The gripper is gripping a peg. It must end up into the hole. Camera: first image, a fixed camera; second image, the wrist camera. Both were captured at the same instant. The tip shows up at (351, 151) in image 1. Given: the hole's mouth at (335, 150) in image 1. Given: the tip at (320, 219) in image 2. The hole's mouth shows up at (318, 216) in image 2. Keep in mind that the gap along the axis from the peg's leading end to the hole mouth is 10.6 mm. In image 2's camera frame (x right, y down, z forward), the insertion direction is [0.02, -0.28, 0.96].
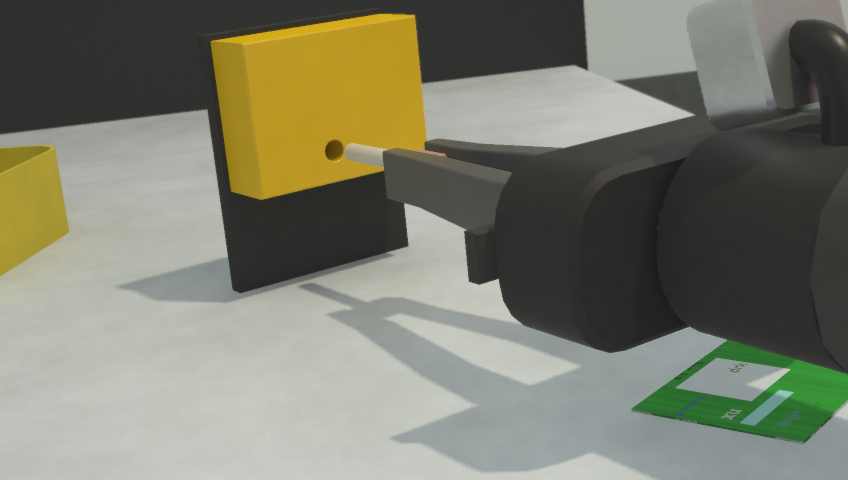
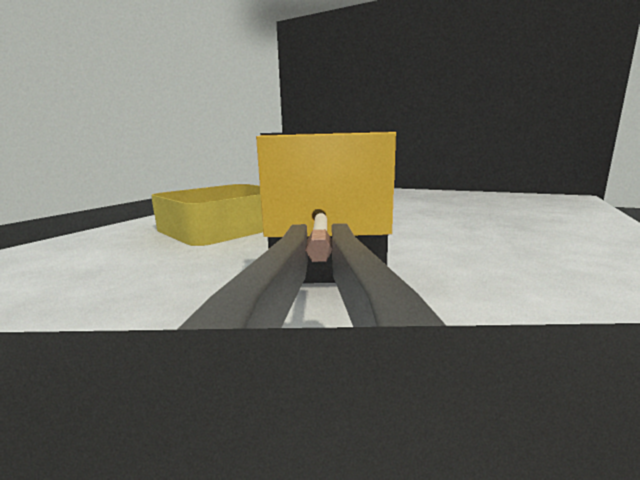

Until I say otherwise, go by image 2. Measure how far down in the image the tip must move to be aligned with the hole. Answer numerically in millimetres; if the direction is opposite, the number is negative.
+0.4
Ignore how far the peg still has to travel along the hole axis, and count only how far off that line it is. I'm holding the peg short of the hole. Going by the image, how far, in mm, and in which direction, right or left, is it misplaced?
1.5 mm, right
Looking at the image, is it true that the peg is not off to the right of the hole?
No
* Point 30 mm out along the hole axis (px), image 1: (374, 158)
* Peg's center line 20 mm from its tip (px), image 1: (378, 157)
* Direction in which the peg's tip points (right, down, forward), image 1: [-0.58, -0.16, 0.80]
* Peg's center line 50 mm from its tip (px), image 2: (319, 243)
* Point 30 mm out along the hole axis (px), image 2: (317, 227)
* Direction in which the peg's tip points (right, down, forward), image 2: [0.02, -0.28, 0.96]
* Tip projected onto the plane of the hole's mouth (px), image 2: (321, 215)
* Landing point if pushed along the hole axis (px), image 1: (338, 149)
